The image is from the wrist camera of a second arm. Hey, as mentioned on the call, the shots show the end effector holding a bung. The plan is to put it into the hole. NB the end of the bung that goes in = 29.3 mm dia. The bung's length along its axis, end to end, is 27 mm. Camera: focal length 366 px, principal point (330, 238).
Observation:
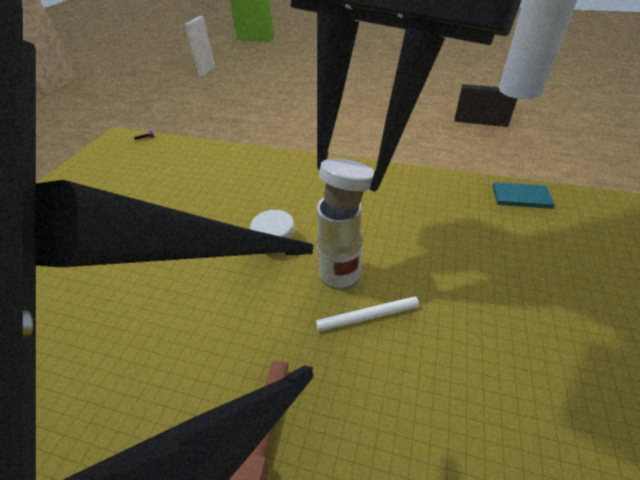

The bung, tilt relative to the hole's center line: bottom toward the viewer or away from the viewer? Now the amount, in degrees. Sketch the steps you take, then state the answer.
If it were straight, the bung would be seen about 51° from end-on
It's seen about 67° from end-on
Its rear end leans 67 - 51 = 16° away from the viewer, so its bottom points toward the viewer
So: 16 degrees toward

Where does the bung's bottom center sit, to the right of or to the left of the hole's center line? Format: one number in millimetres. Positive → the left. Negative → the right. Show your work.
Bottom at (341, 201), hole at (339, 207)
Gap along the axis ≈ 4.9 mm
Pushed straight in, it lands at (341, 206)
Its miss has a component of 2.5 px to the right
Scale that way ≈ 1.3 px/mm
Offset = 2.5 / 1.3 = 1.9 mm
So: -1.9

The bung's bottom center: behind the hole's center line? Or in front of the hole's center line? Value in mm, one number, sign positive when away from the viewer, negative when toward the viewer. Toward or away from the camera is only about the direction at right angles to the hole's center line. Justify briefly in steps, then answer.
Bottom at (341, 201), hole at (339, 207)
Gap along the axis ≈ 4.9 mm
Pushed straight in, it lands at (341, 206)
Its miss has a component of 0.6 px away from the viewer
Scale that way ≈ 0.84 px/mm
Offset = 0.6 / 0.84 = 0.7 mm
So: 0.7

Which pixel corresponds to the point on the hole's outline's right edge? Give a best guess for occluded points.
(358, 206)

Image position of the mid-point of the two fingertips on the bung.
(346, 179)

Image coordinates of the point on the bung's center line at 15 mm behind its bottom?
(345, 183)

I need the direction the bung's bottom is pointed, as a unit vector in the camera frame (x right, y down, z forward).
[-0.18, 0.86, 0.48]

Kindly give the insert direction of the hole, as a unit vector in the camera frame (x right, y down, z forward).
[0.03, 0.70, 0.71]

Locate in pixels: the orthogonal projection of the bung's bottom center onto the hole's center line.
(339, 202)
